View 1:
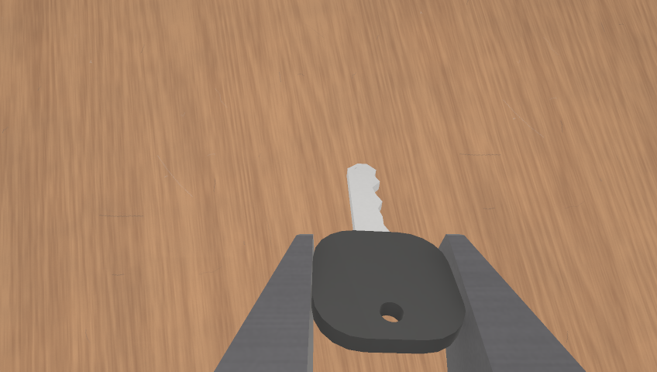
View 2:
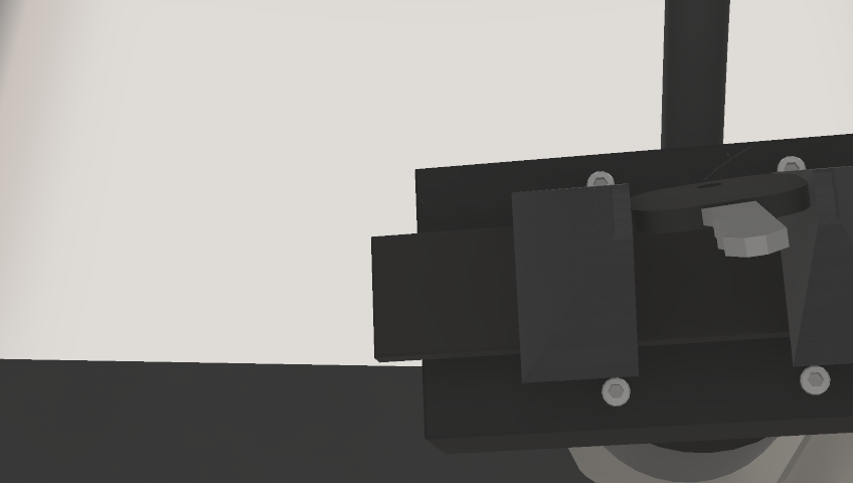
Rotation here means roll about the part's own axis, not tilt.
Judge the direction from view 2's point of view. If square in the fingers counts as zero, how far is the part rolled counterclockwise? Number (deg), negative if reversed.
4
